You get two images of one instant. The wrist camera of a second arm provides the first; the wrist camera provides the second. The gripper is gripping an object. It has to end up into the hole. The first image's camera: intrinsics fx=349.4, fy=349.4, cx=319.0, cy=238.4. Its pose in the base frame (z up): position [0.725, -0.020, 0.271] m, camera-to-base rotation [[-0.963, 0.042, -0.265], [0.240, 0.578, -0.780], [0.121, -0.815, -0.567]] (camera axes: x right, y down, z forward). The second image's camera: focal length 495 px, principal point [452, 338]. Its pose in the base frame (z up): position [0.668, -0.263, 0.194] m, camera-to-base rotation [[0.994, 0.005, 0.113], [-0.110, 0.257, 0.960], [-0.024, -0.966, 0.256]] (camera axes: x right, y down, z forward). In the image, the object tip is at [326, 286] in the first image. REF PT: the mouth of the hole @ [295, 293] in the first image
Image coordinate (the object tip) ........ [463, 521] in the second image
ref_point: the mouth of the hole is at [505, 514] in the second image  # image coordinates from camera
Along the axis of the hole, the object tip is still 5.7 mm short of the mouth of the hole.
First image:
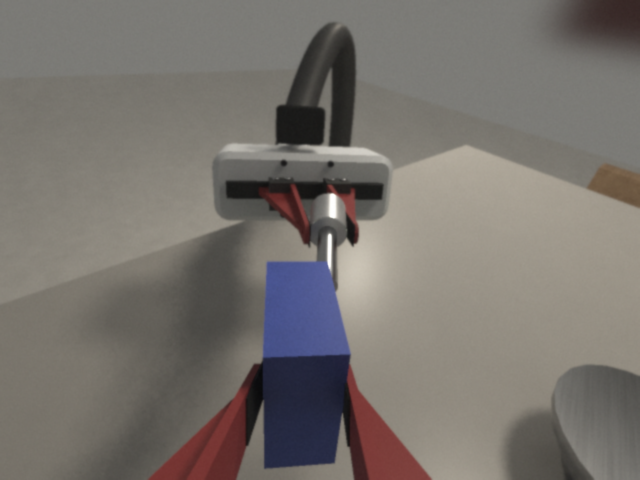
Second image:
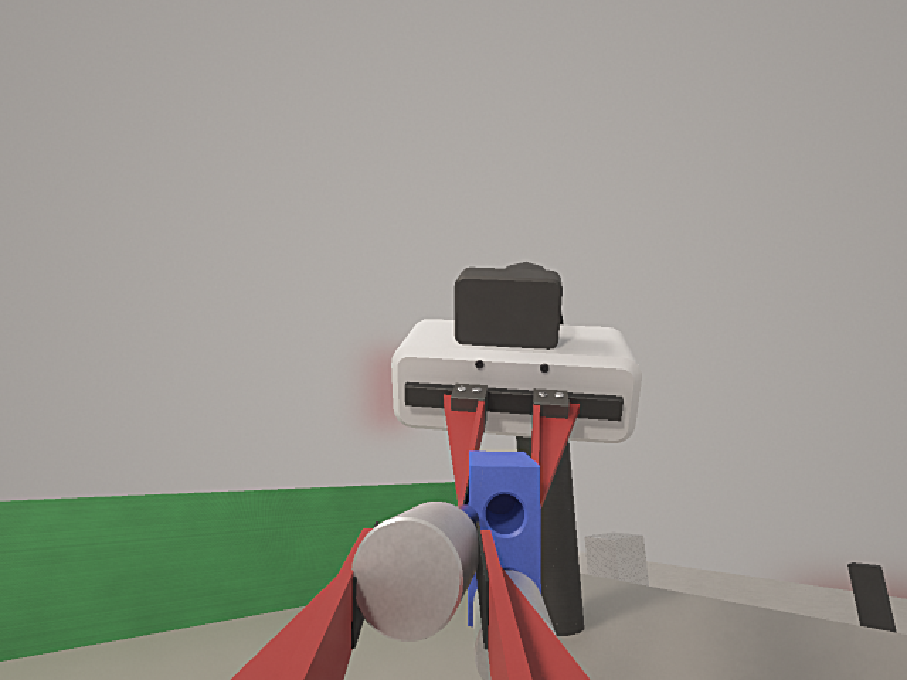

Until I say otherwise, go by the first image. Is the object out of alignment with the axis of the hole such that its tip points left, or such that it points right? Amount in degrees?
8° left
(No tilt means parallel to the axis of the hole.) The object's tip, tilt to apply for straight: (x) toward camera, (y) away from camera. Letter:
x
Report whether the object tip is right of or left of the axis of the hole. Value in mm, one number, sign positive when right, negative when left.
11.9
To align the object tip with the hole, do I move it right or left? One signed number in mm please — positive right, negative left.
-11.9
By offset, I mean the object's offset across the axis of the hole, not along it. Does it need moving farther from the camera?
No.
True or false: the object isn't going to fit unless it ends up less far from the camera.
True
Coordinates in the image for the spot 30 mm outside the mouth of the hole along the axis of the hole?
[292, 252]
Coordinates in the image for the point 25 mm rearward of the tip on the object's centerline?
[327, 250]
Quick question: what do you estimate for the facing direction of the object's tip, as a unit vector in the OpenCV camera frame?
[-0.03, 0.54, -0.84]
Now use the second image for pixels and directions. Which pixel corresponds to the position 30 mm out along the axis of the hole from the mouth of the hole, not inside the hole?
[514, 542]
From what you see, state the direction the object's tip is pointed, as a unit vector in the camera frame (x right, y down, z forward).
[0.17, 0.21, 0.96]
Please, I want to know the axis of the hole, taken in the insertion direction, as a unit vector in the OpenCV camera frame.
[0.03, 0.13, 0.99]
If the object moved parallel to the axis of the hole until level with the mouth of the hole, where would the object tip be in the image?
[463, 516]
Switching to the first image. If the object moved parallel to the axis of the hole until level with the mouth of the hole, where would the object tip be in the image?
[328, 295]
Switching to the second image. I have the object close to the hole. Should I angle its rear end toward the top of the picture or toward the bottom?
Bottom
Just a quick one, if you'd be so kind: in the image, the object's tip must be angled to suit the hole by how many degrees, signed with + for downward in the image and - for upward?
-5°
